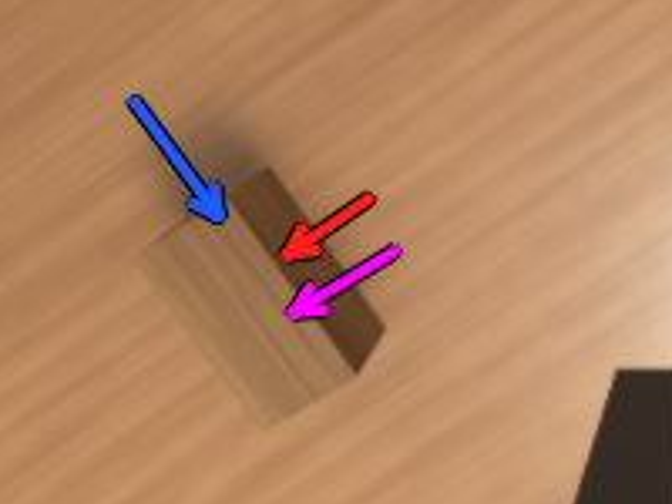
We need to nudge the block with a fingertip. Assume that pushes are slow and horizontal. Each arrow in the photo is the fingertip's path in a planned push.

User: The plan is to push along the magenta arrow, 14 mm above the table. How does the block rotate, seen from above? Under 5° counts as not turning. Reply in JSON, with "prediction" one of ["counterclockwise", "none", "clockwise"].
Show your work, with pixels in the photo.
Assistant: The push goes from (395, 251) to (294, 312).
In the photo, it goes mostly left.
The center of mass is at (266, 295).
The push's line passes below the center of mass.
Pushing left, below the center of mass, turns it clockwise.
Answer: {"prediction": "clockwise"}
